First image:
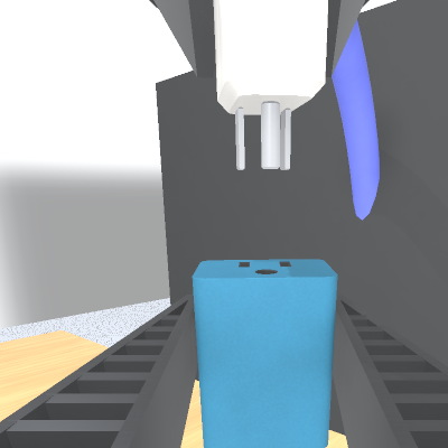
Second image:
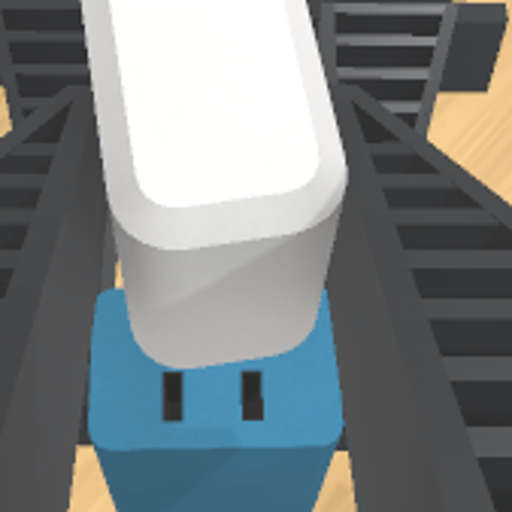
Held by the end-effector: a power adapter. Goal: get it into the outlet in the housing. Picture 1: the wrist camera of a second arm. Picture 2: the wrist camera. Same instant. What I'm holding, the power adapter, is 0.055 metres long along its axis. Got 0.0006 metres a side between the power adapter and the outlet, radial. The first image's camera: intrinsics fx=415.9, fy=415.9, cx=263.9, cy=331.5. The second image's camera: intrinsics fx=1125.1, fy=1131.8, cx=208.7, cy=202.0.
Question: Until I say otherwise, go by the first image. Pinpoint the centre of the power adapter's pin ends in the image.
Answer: (266, 169)

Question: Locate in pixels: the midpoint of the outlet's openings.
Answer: (265, 267)

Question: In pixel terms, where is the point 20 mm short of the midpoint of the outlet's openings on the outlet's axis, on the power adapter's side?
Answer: (265, 197)

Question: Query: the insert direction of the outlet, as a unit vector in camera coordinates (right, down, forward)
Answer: [0.01, 0.94, 0.34]

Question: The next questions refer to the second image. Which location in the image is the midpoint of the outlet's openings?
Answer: (211, 364)

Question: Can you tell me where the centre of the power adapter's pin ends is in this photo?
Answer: (209, 282)

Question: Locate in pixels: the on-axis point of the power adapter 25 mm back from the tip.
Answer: (208, 200)

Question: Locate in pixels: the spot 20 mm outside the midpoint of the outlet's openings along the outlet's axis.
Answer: (211, 319)

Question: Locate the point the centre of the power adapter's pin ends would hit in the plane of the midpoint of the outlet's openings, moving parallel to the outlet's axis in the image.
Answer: (209, 348)

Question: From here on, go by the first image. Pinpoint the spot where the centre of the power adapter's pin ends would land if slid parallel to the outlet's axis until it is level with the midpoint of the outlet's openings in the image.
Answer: (266, 269)

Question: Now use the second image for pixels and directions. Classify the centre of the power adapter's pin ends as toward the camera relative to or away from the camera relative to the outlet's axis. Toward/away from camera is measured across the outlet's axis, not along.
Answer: away

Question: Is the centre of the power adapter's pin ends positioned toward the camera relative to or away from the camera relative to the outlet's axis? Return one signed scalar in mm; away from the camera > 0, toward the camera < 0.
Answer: +2.7

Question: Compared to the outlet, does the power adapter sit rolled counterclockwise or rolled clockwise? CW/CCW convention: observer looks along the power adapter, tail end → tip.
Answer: counterclockwise

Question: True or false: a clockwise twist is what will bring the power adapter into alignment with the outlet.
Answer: True
